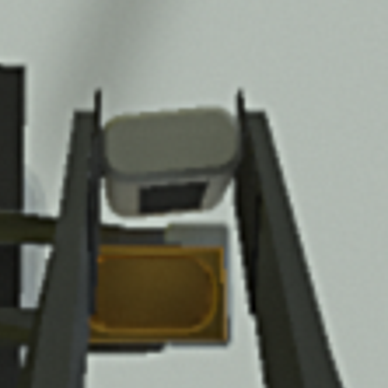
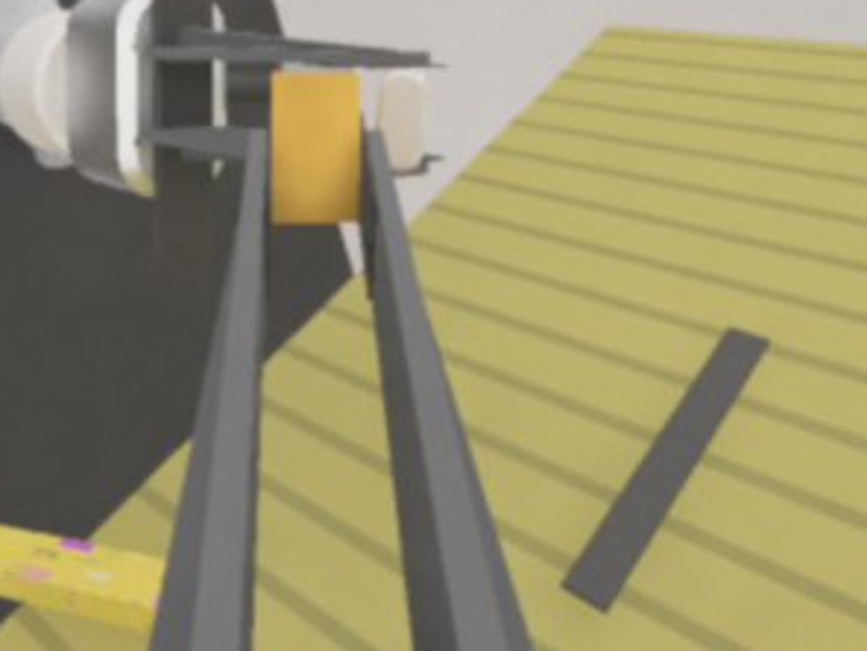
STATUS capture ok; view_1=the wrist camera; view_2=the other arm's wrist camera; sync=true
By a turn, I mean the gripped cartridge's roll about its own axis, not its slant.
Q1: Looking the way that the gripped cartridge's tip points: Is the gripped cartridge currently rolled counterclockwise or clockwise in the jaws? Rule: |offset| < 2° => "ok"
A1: Counterclockwise

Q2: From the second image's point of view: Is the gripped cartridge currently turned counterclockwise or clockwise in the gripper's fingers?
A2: Clockwise
